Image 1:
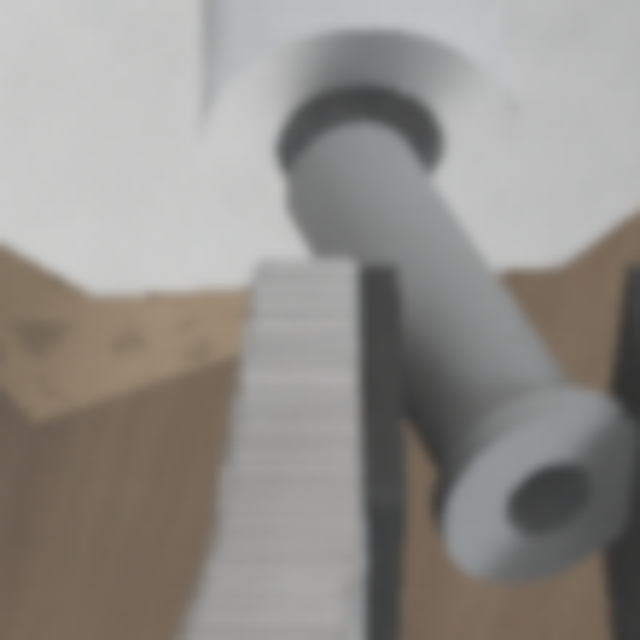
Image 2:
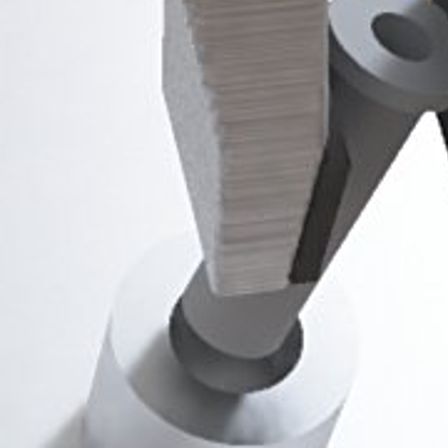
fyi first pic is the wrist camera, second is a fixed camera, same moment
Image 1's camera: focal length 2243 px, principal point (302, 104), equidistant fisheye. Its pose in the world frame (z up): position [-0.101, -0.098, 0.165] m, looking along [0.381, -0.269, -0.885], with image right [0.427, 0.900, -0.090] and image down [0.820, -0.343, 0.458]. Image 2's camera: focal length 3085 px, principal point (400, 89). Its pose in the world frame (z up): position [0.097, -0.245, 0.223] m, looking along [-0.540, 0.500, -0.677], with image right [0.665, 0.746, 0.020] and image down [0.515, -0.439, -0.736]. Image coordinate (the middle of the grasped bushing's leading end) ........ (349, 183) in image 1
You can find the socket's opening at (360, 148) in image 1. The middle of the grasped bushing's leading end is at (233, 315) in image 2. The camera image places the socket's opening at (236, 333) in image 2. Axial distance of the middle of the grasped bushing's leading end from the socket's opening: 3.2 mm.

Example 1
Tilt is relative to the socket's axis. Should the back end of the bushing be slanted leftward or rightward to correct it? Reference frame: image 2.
It should be slanted leftward.
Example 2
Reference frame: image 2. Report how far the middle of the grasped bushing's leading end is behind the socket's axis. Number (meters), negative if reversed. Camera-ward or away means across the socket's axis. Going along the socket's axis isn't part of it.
0.000
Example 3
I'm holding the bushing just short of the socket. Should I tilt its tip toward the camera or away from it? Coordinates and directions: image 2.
Away from the camera.
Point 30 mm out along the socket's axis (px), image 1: (387, 506)
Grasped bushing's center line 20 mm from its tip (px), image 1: (463, 363)
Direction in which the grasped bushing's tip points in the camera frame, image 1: [-0.32, -0.50, 0.80]
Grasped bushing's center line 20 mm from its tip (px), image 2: (333, 149)
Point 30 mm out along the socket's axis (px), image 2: (301, 134)
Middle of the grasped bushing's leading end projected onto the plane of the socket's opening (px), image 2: (226, 334)
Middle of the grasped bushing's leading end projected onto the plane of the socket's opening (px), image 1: (347, 149)
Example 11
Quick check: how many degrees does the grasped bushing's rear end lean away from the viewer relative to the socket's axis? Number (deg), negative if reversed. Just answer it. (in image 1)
-9
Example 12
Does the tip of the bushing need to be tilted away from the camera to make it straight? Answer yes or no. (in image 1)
no
